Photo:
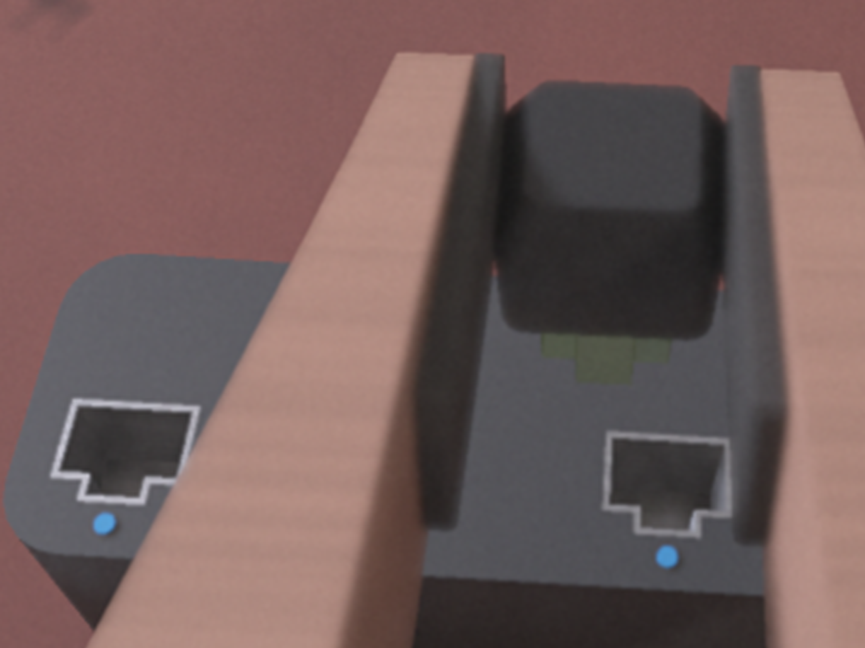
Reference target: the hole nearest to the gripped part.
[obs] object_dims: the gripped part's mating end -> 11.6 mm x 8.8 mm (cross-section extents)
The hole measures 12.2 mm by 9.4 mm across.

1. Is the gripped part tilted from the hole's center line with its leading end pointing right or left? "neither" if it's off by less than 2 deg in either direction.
neither
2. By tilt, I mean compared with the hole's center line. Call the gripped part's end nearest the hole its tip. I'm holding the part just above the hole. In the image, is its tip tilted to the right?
Yes
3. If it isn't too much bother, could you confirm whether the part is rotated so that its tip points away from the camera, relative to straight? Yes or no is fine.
Yes
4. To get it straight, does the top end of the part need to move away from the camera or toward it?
Away
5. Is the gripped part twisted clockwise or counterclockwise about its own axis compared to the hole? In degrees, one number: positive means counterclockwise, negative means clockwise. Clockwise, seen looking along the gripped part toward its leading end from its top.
0
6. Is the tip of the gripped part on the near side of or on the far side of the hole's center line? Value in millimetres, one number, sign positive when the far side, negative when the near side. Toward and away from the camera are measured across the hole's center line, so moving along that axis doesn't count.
3
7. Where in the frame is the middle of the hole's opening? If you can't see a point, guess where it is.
(668, 474)
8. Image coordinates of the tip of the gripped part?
(606, 327)
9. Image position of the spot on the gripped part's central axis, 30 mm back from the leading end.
(612, 172)
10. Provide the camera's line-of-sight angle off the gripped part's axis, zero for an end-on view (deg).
23 deg
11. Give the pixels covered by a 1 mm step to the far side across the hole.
9.3
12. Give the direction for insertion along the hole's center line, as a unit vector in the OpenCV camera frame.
[-0.06, 0.62, 0.78]
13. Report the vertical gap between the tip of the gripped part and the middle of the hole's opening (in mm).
25 mm
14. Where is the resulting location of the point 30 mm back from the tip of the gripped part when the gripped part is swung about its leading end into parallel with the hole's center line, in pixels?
(627, 153)
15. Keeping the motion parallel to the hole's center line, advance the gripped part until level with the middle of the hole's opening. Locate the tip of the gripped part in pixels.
(593, 433)
